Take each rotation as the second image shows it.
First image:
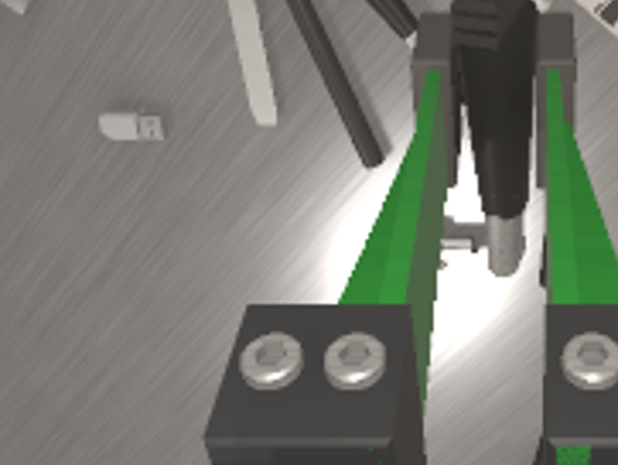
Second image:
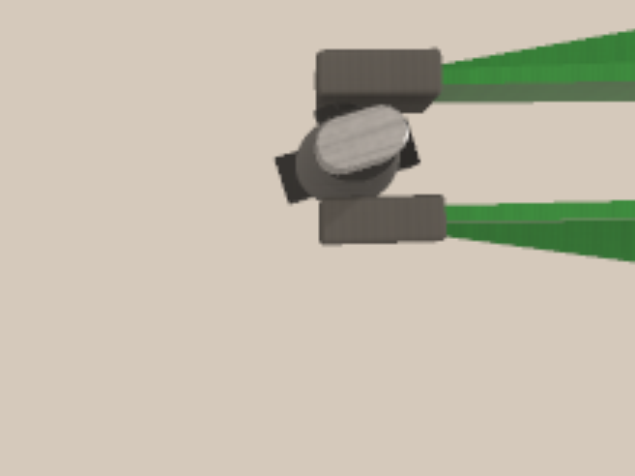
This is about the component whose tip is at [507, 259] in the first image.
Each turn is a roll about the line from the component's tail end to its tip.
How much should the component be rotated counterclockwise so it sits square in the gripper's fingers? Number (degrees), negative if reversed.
-16
